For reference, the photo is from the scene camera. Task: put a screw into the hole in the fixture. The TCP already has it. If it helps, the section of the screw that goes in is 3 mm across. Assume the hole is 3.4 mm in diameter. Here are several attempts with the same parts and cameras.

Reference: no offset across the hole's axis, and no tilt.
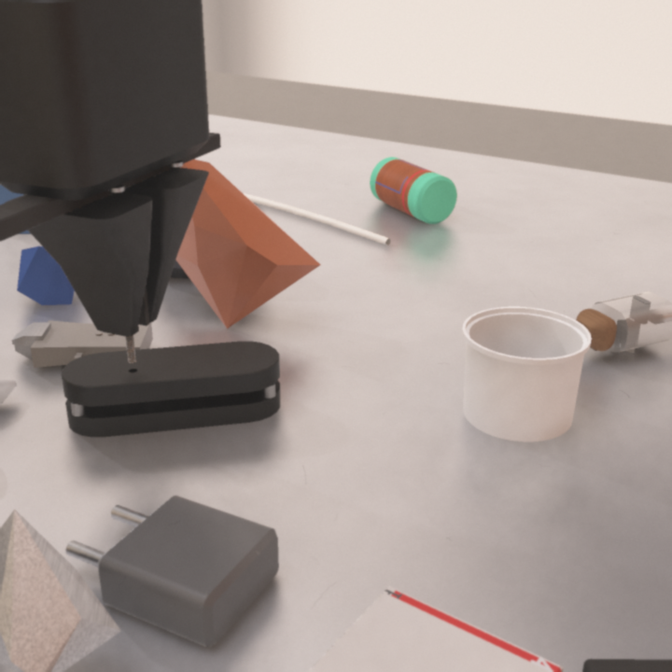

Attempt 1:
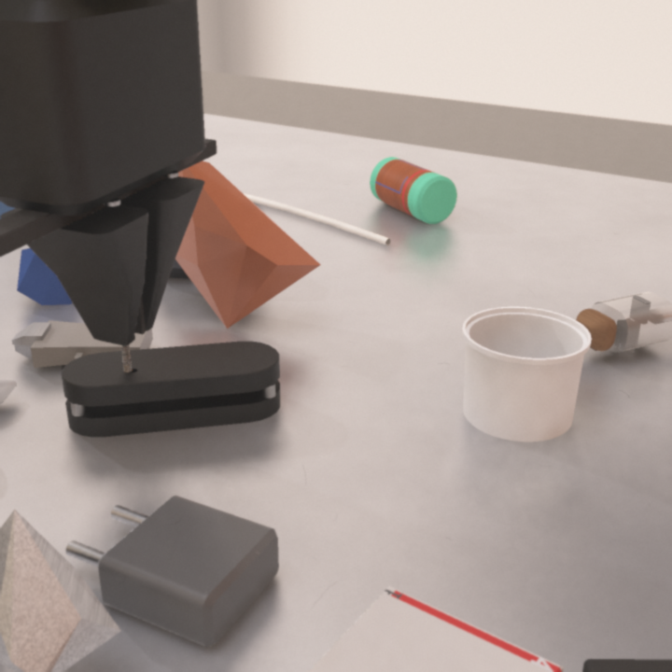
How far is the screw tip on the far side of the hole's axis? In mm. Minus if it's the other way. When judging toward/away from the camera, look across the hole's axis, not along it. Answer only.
0.0

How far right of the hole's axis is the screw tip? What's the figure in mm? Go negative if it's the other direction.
-1.9

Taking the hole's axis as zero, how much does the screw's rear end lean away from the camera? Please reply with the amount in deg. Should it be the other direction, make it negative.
+2.9
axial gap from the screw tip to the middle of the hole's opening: 0.2 mm

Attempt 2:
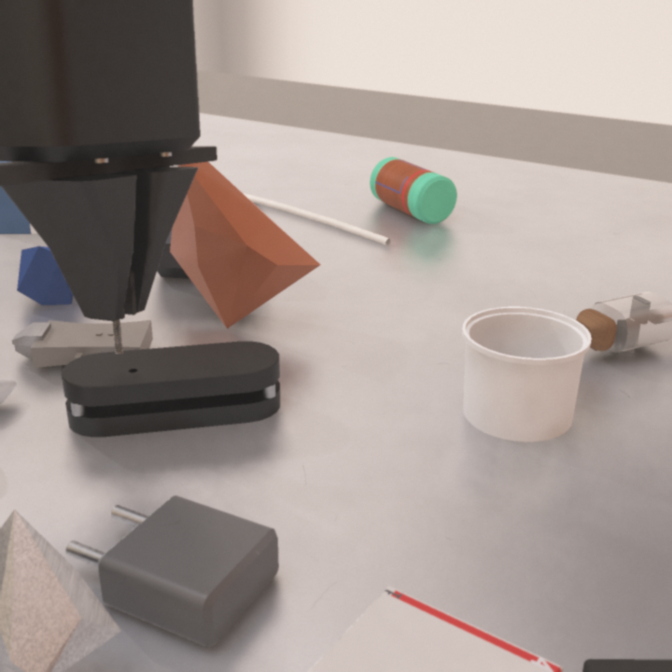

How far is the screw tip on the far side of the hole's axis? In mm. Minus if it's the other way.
+3.4

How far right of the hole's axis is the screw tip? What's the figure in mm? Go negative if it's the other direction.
-4.3

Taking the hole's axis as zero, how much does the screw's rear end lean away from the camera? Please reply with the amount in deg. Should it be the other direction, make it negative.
+10.2
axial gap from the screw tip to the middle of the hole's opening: 6.1 mm

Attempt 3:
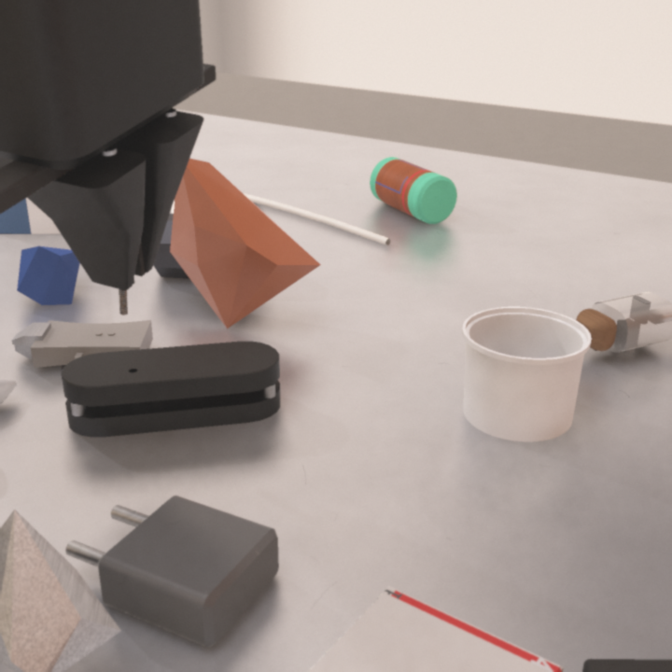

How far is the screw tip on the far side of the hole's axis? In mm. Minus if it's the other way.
+2.8

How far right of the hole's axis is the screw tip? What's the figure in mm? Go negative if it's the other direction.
-1.1

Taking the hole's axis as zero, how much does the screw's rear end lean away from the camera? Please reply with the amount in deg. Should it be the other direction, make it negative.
-4.2
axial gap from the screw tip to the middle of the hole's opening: 21.7 mm

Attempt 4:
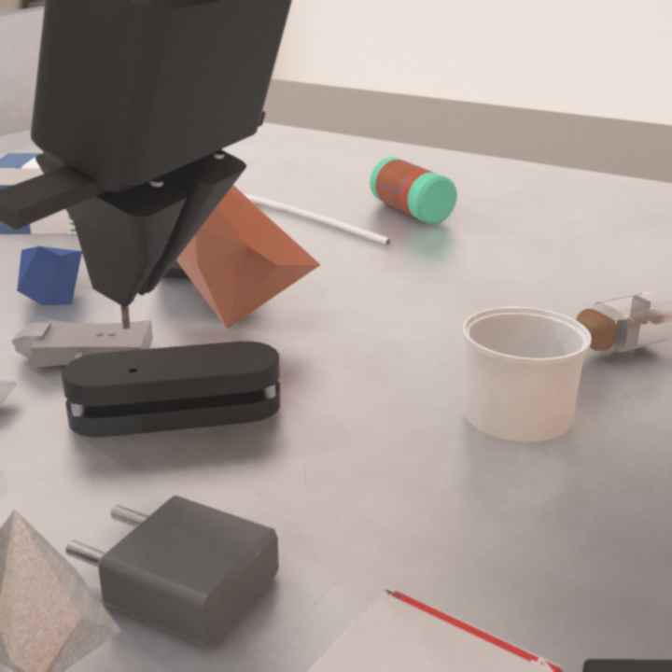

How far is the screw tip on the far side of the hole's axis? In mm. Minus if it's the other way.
+0.7

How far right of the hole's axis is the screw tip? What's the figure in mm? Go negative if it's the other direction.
-0.8

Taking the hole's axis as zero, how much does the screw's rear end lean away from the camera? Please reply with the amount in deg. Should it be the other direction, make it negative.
+1.5
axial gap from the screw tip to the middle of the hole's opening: 16.9 mm

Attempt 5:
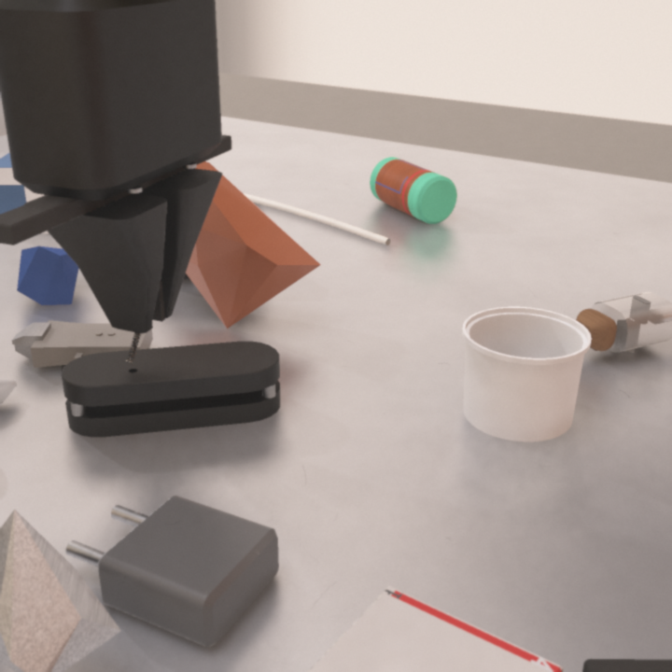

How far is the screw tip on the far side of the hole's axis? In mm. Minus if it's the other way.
+0.9

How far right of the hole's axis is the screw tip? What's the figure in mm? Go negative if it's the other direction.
-0.9

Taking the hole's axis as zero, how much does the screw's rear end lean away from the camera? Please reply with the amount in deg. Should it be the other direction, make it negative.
+27.1
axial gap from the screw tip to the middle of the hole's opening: 3.2 mm

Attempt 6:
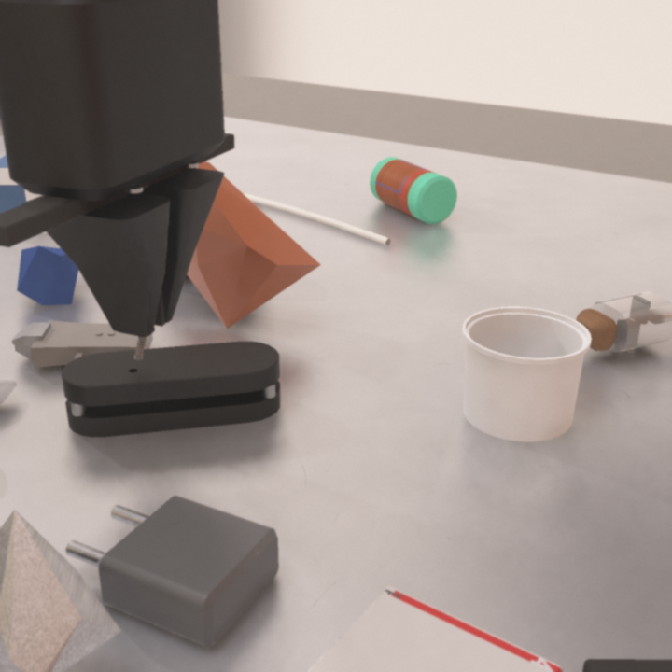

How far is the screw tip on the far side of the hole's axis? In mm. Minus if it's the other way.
+1.9

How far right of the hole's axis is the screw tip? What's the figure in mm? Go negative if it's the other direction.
+2.3

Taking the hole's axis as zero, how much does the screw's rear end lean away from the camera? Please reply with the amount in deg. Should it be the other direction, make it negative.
-10.8
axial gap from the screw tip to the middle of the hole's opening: 3.8 mm

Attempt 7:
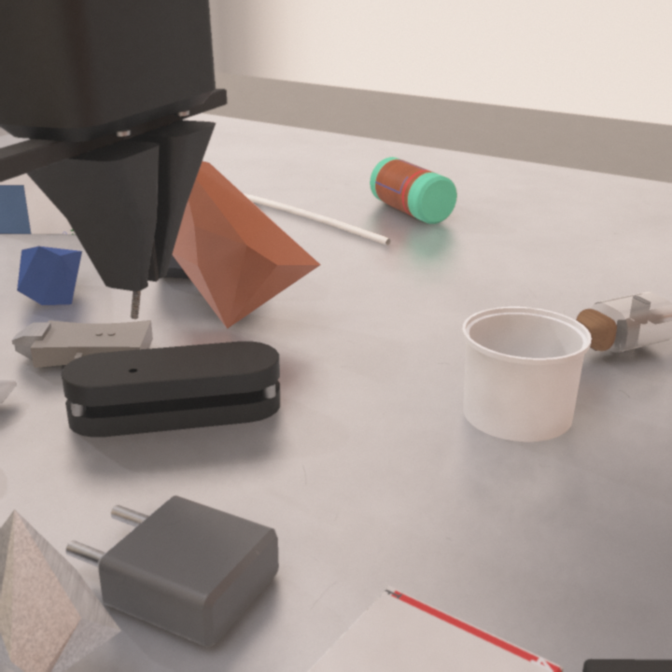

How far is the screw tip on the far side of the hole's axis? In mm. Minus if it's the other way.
+1.4

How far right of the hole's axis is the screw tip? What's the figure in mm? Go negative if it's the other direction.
+2.4

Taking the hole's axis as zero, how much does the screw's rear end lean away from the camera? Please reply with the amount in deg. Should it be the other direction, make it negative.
-7.1
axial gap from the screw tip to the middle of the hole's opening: 20.4 mm
